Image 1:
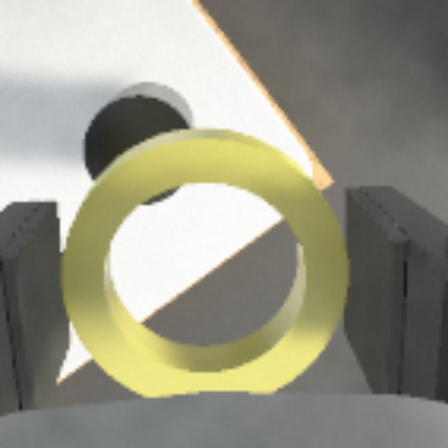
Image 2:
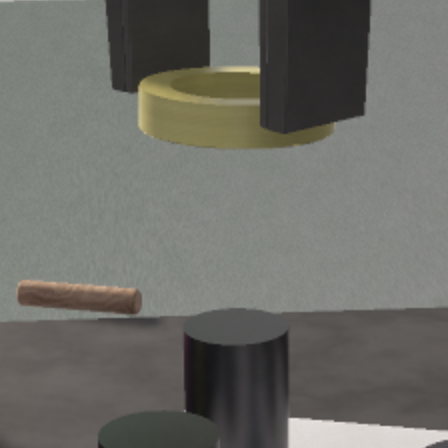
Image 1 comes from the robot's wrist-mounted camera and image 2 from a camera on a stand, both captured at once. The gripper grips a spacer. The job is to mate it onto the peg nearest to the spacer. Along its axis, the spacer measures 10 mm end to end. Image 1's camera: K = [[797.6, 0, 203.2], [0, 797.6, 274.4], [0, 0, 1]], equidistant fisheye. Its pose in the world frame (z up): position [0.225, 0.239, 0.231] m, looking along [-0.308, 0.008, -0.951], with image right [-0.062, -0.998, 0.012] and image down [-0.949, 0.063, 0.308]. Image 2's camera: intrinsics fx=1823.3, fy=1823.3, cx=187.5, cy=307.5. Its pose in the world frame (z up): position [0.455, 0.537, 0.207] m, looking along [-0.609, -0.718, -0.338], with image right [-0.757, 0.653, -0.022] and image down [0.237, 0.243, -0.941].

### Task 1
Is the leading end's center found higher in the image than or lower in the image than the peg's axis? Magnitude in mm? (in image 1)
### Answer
Lower, 12 mm
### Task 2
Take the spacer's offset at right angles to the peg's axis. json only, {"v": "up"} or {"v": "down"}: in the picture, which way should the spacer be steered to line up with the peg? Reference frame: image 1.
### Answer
{"v": "up"}
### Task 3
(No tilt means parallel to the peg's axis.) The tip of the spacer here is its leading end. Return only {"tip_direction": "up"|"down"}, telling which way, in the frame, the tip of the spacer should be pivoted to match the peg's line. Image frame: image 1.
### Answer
{"tip_direction": "down"}
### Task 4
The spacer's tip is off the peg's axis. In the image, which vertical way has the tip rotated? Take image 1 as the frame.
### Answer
Up
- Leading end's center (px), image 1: (204, 261)
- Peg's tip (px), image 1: (138, 151)
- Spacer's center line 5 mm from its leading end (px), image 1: (204, 271)
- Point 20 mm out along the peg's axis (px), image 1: (131, 168)
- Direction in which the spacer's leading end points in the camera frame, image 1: [-0.01, -0.35, 0.94]
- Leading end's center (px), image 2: (237, 127)
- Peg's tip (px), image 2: (235, 326)
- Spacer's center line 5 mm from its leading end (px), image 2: (237, 105)
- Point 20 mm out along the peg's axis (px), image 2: (234, 240)
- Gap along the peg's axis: 41 mm
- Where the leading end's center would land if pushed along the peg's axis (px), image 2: (239, 299)
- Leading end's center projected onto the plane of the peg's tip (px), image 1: (201, 204)
